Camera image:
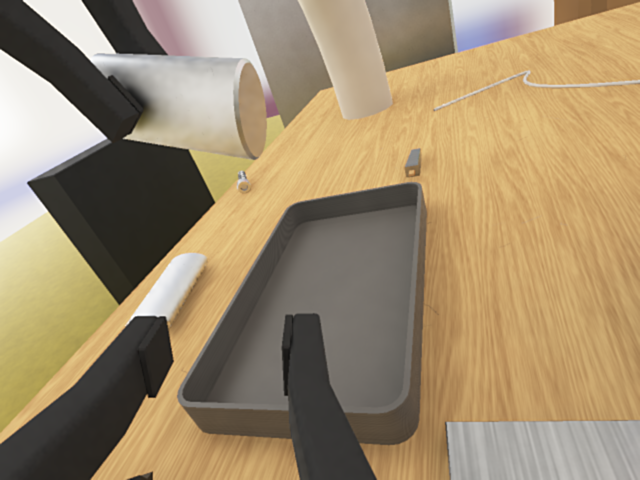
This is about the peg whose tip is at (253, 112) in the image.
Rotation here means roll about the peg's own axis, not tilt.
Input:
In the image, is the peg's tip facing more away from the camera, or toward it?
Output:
Toward
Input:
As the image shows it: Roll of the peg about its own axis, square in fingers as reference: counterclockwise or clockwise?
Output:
Clockwise
